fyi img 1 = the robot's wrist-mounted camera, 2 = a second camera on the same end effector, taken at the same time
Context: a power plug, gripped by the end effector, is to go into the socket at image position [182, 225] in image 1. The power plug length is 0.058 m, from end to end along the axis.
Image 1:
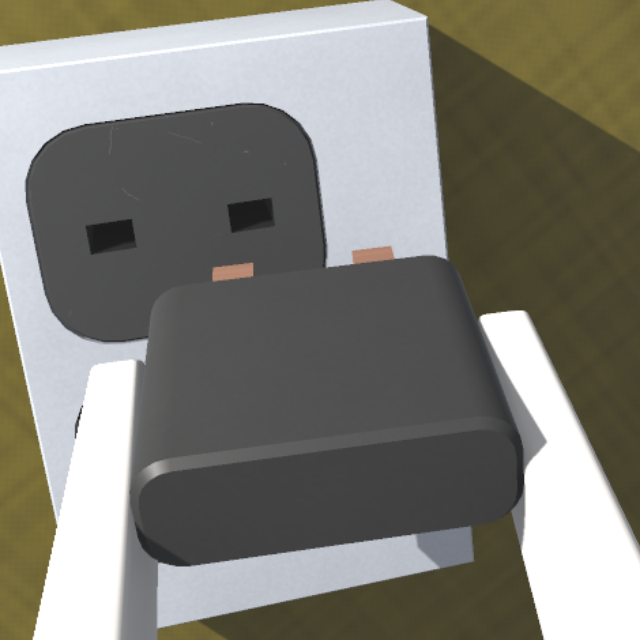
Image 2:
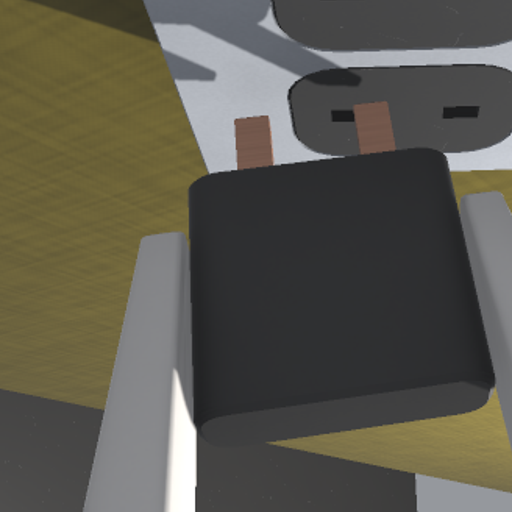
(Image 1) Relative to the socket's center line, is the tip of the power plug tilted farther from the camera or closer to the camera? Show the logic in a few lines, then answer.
If it were straight, the power plug would be seen about 20° from end-on
It's seen about 28° from end-on
Its back end leans 28 - 20 = 8° farther from the camera, so its tip points closer to the camera
So: closer
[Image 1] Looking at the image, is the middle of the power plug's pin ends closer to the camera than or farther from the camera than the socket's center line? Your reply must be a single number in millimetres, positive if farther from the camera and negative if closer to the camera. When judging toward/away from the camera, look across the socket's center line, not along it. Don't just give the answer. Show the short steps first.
Image 1: tip at (303, 266), socket at (182, 225)
Image 2: tip at (311, 114), socket at (405, 114)
Let g be the gap along the axis, d the offset away from image 1's camera, and s the offset to the right in image 1
s ≈ 16.3 mm
In image 1 it looks 9.2 mm out along the axis: 0.28 g + 0.95 d - 0.15 s = 9.2
In image 2 it looks -0.8 mm out along the axis: 0.88 g - 0.48 d + 0.05 s = -0.8
Solving: g = 4.2 mm, d = 11.0 mm
So: +11.0
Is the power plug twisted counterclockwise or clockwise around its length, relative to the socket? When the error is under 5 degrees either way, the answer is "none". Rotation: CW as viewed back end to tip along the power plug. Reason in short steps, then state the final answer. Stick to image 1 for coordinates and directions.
Across its tip, its midline runs from (214, 277) to (391, 255)
Matched to the socket, that would run from (214, 277) to (391, 255)
So it's rolled about 0°
So: none
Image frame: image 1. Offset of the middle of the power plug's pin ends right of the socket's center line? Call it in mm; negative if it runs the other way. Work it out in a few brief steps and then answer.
Tip at (303, 266), socket at (182, 225)
Gap along the axis ≈ 4.1 mm
Pushed straight in, it lands at (300, 258)
Its miss has a component of 102.5 px right
Scale that way ≈ 6.3 px/mm
Offset = 102.5 / 6.3 = 16.3 mm
So: +16.3
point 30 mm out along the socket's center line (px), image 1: (191, 287)
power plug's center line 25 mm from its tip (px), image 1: (313, 348)
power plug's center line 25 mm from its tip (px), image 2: (325, 229)
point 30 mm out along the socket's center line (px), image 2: (413, 258)
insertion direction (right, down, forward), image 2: [-0.04, -0.89, 0.46]
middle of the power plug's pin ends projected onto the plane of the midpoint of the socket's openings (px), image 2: (311, 95)
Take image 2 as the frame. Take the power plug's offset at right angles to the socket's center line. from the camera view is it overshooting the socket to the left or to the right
to the left
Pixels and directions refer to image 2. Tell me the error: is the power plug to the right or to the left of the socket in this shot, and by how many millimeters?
To the left, 17.9 millimeters
